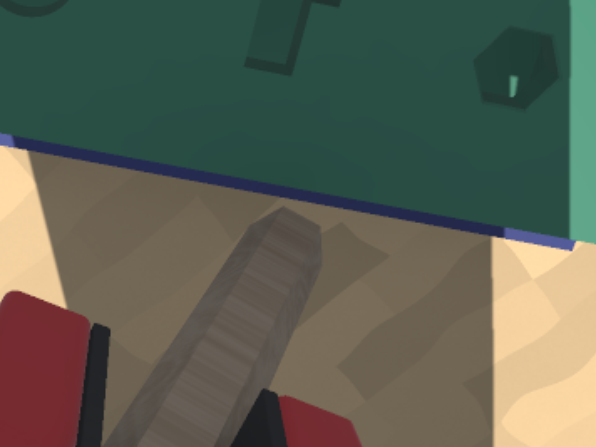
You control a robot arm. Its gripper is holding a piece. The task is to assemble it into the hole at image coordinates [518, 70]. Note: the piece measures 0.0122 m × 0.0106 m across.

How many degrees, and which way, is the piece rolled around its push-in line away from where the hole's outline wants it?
12° clockwise.

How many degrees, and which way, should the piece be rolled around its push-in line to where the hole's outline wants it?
12° counterclockwise.

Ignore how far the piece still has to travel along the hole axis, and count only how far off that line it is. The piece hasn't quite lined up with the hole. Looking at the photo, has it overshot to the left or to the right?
It has overshot to the left.

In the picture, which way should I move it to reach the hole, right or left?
right

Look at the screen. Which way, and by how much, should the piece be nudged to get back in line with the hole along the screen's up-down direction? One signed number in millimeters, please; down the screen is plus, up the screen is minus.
-26 mm

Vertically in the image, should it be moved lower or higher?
Higher

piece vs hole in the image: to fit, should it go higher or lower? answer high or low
high

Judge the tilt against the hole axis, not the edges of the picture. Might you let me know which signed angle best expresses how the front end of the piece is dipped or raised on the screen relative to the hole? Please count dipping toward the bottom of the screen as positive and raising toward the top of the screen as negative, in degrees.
+5°

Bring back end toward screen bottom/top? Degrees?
Toward screen bottom, 5°

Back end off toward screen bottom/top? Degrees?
Toward screen top, 5°

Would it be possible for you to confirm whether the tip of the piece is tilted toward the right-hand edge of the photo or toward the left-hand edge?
It is tilted toward the right-hand edge.

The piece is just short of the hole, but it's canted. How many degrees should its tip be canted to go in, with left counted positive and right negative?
+20°
